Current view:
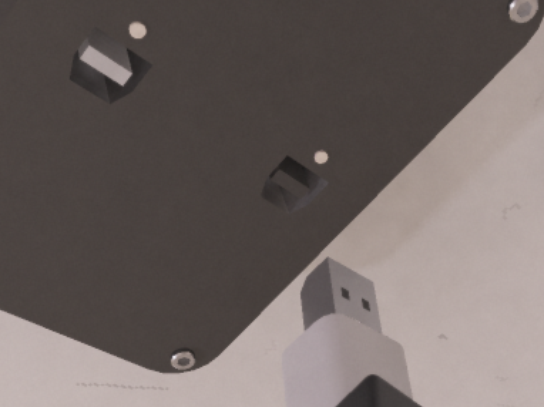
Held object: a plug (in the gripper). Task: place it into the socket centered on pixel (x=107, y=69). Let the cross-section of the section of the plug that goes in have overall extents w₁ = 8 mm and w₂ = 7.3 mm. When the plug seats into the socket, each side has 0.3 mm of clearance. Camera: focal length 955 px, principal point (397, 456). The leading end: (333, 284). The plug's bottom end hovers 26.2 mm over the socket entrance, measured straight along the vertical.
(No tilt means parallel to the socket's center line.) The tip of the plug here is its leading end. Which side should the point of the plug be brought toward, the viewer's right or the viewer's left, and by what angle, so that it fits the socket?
The viewer's left, 9°
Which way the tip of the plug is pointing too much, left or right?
It points too much to the right.
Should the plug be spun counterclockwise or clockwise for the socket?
Clockwise
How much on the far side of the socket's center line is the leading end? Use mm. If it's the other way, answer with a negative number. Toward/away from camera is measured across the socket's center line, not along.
22.0
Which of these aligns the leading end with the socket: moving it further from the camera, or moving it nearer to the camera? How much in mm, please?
nearer, 22.0 mm
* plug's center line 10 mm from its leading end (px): (341, 340)
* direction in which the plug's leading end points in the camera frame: [-0.14, -0.82, 0.56]
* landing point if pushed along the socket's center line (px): (289, 168)
